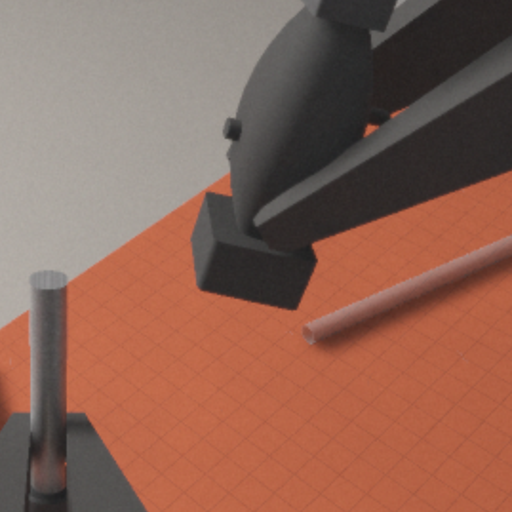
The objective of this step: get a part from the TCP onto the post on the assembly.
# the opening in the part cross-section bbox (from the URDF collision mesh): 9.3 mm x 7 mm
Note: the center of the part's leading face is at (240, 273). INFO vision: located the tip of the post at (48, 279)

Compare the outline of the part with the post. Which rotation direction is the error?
Clockwise
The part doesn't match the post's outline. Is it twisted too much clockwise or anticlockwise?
clockwise
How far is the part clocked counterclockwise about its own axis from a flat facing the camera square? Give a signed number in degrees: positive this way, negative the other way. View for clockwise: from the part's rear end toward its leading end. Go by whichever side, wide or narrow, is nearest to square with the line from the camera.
15.3
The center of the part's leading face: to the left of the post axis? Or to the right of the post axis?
Right
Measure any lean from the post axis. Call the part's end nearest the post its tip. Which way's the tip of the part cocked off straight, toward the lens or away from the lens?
Away
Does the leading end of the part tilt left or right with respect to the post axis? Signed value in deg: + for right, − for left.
-12.4
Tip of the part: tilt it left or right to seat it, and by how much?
Right by 12.4°
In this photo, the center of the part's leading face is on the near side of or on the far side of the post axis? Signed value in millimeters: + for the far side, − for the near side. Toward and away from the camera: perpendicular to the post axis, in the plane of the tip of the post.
-6.9
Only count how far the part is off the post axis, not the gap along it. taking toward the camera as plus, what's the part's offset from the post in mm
+6.9 mm
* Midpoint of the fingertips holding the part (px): (246, 198)
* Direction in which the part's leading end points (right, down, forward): [-0.20, 0.81, 0.55]
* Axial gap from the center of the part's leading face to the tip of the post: 5.0 mm
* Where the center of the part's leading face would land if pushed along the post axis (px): (237, 303)
